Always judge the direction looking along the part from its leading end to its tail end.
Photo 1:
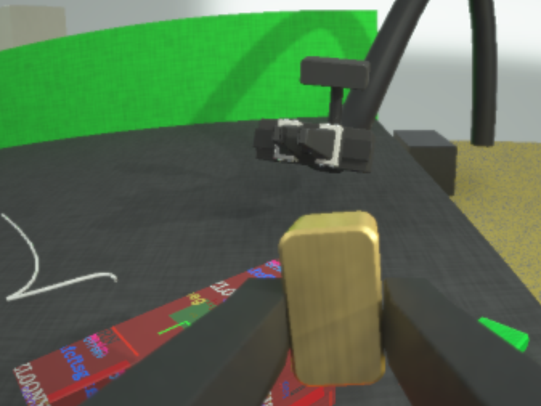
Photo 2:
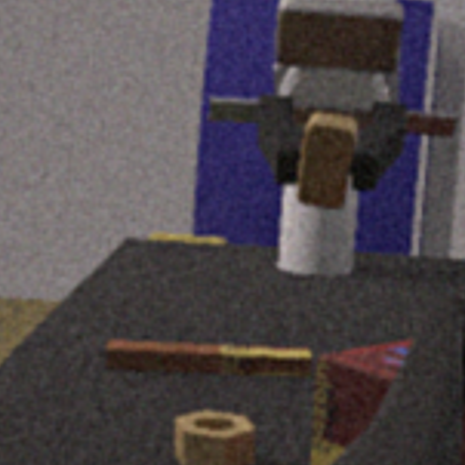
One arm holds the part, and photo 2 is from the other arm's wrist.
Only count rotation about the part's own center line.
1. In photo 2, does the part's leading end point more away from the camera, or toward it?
toward
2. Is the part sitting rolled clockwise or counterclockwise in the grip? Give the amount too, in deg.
clockwise, 5°
